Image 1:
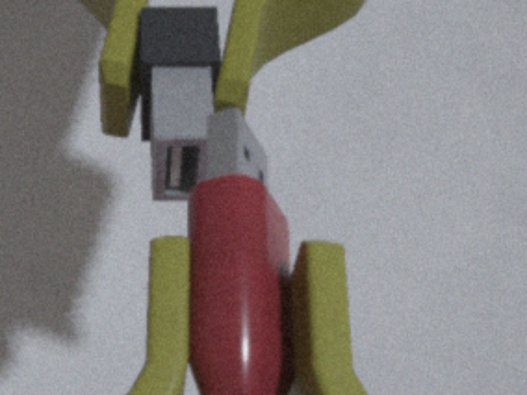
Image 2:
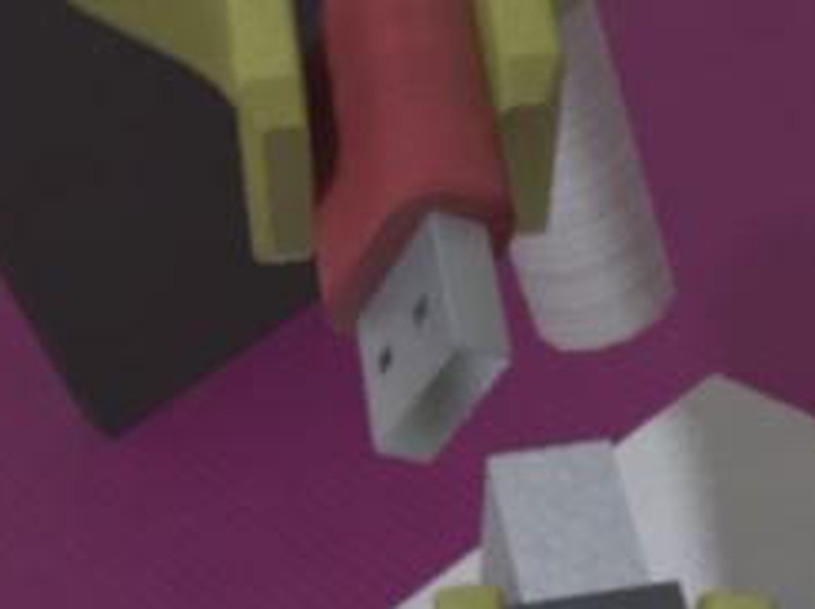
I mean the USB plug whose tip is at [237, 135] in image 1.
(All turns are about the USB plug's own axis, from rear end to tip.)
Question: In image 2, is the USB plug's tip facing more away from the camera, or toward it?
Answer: Toward
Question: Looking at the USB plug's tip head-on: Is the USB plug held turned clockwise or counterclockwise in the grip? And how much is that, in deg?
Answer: Clockwise, 27°
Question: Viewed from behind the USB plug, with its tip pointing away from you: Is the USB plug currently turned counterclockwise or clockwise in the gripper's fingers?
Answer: Counterclockwise
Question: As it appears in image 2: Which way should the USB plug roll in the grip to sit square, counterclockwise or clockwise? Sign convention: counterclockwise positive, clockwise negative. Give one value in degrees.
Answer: 27
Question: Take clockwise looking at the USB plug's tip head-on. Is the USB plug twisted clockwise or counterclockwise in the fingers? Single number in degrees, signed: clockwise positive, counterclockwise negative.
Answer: 27
